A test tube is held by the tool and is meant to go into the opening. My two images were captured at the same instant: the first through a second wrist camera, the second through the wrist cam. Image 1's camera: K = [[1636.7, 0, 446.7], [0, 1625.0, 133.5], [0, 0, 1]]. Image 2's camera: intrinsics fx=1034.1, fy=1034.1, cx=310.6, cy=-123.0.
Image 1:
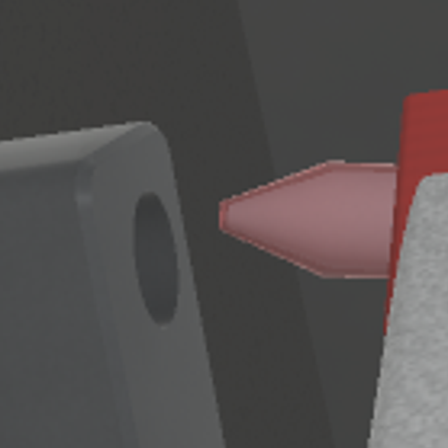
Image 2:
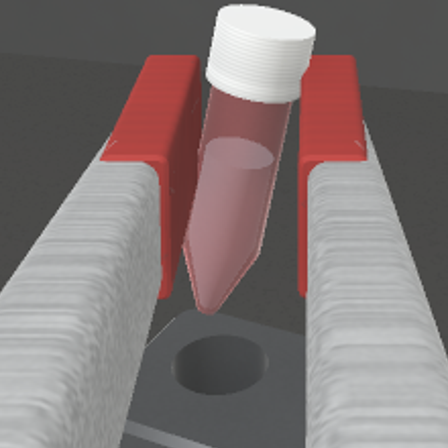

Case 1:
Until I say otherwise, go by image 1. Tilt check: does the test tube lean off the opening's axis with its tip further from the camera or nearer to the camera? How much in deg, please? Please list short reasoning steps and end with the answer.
If it were straight, the test tube would be seen about 75° from end-on
It's seen about 82° from end-on
Its rear end leans 82 - 75 = 7° further from the camera, so its tip points nearer to the camera
Answer: 7 degrees nearer
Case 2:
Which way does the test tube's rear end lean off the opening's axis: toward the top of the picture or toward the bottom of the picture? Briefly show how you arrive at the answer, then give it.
Tip at (221, 215)
10 mm back along its center line: (318, 219)
If it were straight, that would be at (315, 203)
The difference has a component of 15.9 px toward the bottom of the picture
At about 9.65 px/mm, that's 15.9 / 9.65 = 1.6 mm
Its rear end leans asin(1.6 / 10) = 9° that way, so its tip points toward the top of the picture
Answer: down
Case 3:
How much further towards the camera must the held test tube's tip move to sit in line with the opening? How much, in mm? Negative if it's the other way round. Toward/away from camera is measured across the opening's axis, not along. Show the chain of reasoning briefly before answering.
Image 1: tip at (221, 215), opening at (156, 258)
Image 2: tip at (207, 308), opening at (220, 363)
Let g be the gap along the axis, d the offset away from image 1's camera, and s the offset downward in image 1
s ≈ -3.5 mm
In image 1 it looks 7.1 mm out along the axis: 0.95 g + 0.3 d = 7.1
In image 2 it looks -1.8 mm across the axis (right is positive): 0.66 d + 0.76 s = -1.8
Solving: g = 7.1 mm, d = 1.3 mm
Answer: 1.3
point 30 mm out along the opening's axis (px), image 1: (443, 220)
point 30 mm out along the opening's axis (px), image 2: (217, 174)
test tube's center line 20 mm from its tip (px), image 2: (232, 187)
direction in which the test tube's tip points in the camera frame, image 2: [-0.20, 0.97, 0.16]
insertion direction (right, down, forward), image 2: [0.00, 0.99, 0.16]
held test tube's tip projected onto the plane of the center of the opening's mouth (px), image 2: (207, 351)
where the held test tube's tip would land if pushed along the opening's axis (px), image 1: (156, 224)
